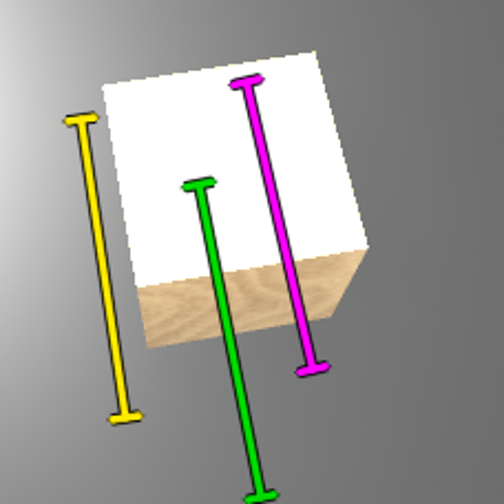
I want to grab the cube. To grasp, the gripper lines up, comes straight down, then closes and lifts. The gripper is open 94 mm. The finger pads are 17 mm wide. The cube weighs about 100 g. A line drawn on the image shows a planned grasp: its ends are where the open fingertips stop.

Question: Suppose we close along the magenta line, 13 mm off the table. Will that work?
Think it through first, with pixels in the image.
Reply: Open fingertips: (246, 82) and (312, 369)
Way in: clear.
The fingers overlap it by 42 mm from their tips.
Width at the pads: 55 mm
Once gripped, the pads press on it head-on.
Weight: about 100 g
Center of mass: (225, 210), 17 mm horizontally from the middle of where it's gripped
The pads can hold that.
Answer: Yes.
